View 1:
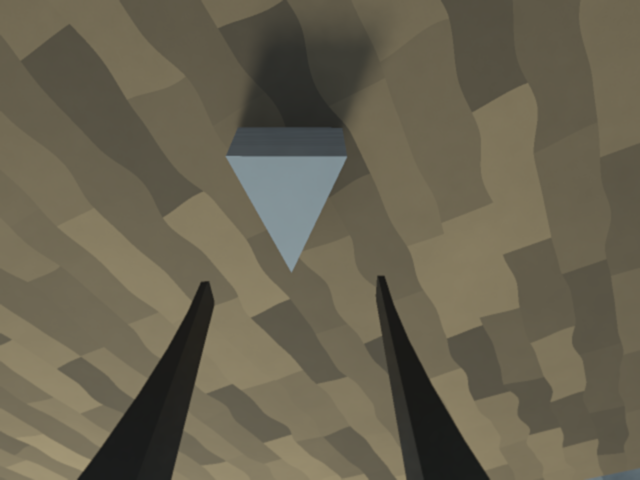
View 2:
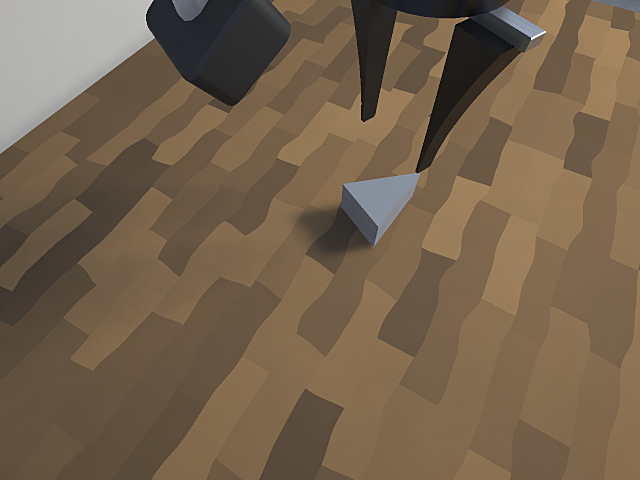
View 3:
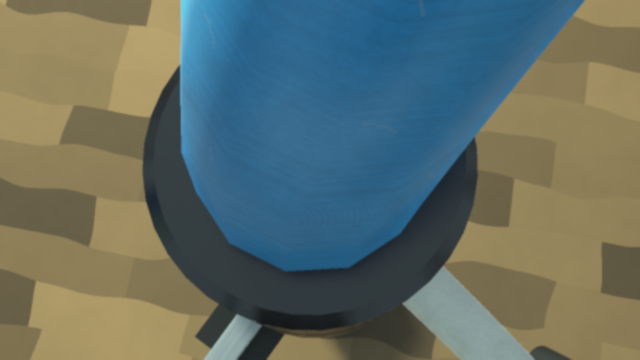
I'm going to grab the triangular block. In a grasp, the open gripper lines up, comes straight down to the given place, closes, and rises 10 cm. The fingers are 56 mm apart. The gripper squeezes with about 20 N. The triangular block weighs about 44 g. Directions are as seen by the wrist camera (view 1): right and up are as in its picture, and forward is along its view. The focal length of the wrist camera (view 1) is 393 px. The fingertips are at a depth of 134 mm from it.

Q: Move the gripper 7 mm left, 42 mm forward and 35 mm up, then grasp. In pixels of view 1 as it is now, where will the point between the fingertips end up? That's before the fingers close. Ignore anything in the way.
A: (285, 198)

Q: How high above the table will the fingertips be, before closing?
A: 27 mm

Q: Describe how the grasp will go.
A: It's held firmly, and lifts cleanly.

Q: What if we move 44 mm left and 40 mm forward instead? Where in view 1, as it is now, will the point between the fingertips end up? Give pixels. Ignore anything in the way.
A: (199, 277)

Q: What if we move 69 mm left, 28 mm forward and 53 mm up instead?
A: (131, 152)

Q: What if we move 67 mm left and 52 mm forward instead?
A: (159, 274)

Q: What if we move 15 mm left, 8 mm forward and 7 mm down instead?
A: (255, 304)
